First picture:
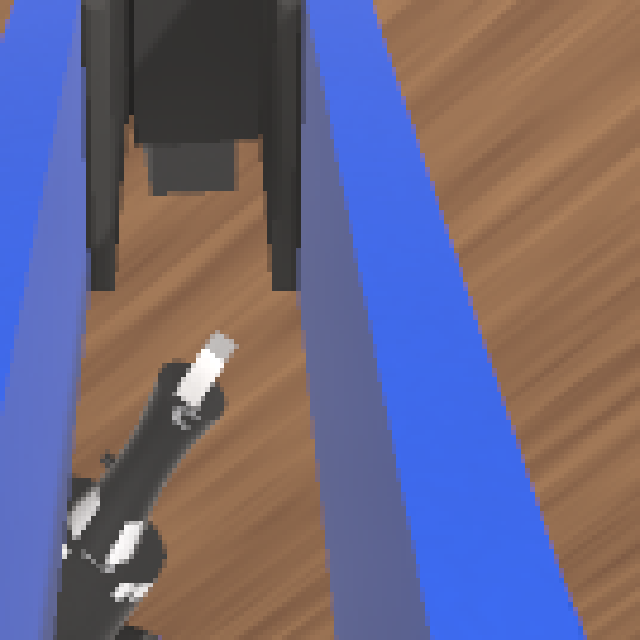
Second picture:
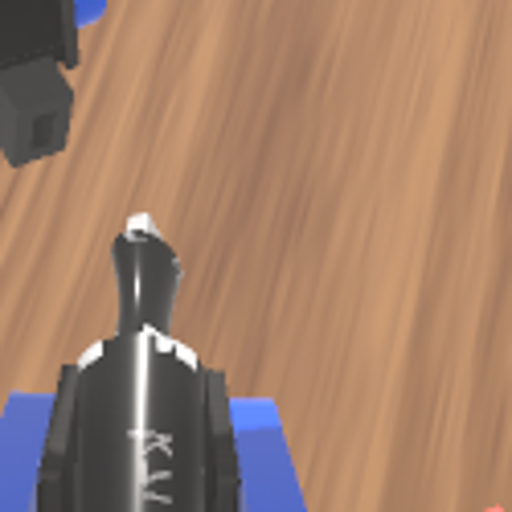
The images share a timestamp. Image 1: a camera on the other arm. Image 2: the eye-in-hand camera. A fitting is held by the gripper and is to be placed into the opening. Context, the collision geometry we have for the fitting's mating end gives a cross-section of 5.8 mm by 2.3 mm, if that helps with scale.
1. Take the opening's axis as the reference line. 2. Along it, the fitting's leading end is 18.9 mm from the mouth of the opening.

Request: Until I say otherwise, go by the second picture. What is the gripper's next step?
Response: Swing the fitting's tail end 24.2° right and 24.1° to the far side, pivoting on its tip. Roll it 26.3° clockwise, as seen from its tail end. Move the fitting 4 mm left and 1 mm to the far side. Then push it straight in.

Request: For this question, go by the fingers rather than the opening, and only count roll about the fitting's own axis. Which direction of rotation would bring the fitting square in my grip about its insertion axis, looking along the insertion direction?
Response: Clockwise
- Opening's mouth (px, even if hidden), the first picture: (186, 156)
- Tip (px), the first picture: (220, 346)
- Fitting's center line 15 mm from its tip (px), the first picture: (137, 477)
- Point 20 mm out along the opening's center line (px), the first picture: (184, 336)
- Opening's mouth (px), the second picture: (42, 131)
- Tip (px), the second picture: (147, 231)
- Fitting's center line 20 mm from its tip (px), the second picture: (143, 372)
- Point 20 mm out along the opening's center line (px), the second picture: (125, 263)
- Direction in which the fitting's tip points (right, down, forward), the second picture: [0.02, -0.76, 0.65]
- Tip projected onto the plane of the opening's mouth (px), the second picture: (67, 107)
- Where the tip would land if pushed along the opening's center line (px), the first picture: (224, 174)
